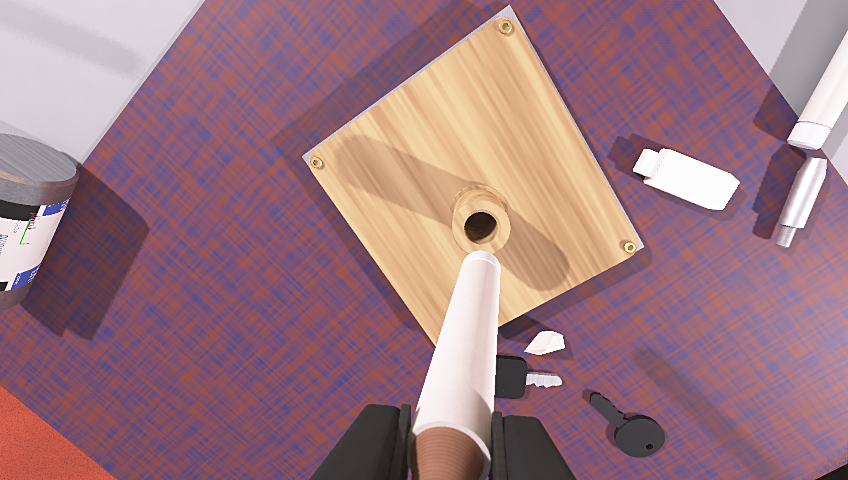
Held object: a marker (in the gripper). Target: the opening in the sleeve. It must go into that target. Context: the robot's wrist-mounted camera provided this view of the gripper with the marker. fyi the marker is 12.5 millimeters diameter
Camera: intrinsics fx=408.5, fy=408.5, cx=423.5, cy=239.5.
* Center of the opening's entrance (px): (481, 229)
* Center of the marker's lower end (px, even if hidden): (481, 267)
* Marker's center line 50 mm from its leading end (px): (466, 347)
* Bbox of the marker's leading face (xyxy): [465, 252, 497, 282]
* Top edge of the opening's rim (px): (481, 212)
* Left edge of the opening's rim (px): (464, 228)
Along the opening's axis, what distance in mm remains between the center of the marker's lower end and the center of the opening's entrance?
Unclear from nearly end-on: roughly 30 to 49 mm. A look from the side would settle it.
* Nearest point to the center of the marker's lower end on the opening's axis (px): (486, 261)
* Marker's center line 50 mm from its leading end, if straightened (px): (490, 348)
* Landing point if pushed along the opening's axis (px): (477, 233)
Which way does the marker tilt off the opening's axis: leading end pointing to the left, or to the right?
Right
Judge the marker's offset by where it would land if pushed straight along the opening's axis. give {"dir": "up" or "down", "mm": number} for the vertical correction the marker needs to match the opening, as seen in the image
{"dir": "up", "mm": 2}
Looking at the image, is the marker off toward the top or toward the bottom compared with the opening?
It's off toward the bottom of the image.
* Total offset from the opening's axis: 3 mm
